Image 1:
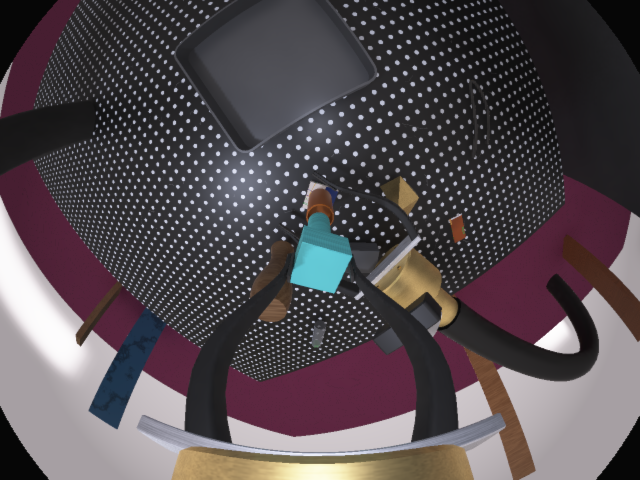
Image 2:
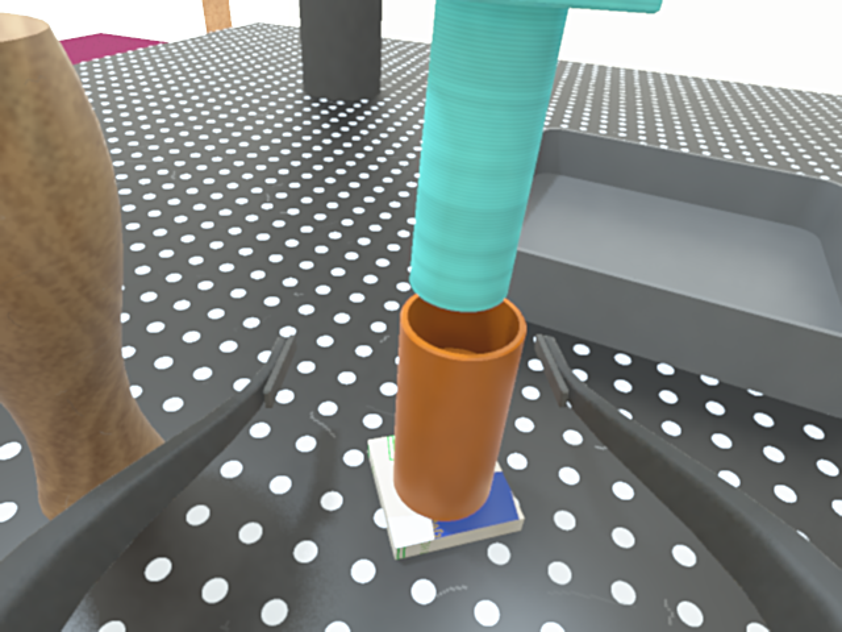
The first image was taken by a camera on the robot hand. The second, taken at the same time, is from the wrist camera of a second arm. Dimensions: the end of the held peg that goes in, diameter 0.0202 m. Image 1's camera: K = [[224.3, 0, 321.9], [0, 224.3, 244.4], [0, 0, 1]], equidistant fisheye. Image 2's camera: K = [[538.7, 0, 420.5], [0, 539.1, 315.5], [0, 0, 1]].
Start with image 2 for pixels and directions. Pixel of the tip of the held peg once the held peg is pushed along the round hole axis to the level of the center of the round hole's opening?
[454, 317]
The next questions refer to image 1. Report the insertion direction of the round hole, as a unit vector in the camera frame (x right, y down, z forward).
[-0.01, -0.51, 0.86]
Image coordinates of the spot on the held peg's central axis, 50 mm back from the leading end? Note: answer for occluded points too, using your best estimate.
[319, 249]
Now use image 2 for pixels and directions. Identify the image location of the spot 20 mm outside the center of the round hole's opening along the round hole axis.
[474, 234]
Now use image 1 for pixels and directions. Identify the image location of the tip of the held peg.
[318, 222]
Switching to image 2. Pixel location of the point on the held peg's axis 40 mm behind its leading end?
[490, 74]
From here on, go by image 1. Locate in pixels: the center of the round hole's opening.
[320, 217]
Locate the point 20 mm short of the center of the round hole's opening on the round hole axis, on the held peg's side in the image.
[320, 226]
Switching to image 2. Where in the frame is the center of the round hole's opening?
[463, 317]
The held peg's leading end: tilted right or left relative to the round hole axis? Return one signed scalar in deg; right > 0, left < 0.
-1
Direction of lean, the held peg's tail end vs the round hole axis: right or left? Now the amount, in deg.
Right, 1°
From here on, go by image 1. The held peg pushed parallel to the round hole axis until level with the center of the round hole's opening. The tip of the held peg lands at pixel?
[318, 218]
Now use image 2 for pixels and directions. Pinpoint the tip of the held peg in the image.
[458, 282]
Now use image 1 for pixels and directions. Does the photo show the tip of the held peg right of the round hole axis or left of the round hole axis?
Left
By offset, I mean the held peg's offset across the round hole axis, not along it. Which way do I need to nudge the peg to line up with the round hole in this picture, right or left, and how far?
Right, 1 mm
